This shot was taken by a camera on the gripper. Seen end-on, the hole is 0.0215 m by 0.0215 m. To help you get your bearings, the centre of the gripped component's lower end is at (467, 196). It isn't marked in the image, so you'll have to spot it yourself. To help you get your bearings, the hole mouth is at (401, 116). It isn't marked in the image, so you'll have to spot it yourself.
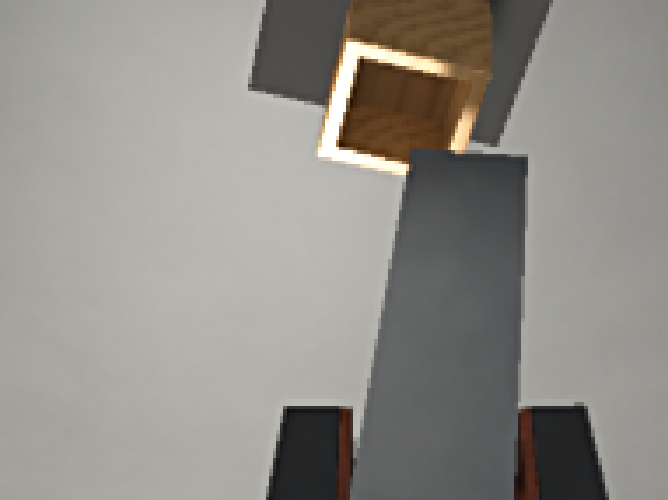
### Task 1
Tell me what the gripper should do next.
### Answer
Swing the gripped component's back end 3.2 degrees right, pivoting on its tip. Turn it 14.2 degrees clockwise, as seen from its back end. Shift the gripped component 12.7 mm left and 3.3 mm towards the camera. Then slide it straight in.

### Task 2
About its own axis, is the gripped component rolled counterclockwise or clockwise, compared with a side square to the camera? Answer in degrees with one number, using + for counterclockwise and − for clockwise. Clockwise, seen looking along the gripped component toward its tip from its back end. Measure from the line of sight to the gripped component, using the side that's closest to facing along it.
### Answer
2.6

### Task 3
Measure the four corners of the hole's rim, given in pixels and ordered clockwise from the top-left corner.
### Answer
(358, 55), (472, 83), (441, 173), (333, 148)

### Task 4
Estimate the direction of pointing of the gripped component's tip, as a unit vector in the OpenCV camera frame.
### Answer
[0.10, -0.68, 0.72]

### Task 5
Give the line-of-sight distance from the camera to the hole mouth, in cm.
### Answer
21.1 cm

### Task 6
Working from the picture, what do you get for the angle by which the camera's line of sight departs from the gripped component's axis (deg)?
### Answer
36.7 degrees

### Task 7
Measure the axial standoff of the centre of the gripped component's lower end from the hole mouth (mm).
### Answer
19.4 mm

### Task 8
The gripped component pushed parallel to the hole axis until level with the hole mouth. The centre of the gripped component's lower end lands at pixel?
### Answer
(467, 134)

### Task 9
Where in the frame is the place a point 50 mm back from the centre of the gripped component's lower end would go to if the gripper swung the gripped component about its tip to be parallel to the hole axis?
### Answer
(464, 410)

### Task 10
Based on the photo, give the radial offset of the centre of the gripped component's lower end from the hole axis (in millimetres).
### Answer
13.1 mm

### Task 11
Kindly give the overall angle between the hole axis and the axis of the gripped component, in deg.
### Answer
3.4 degrees
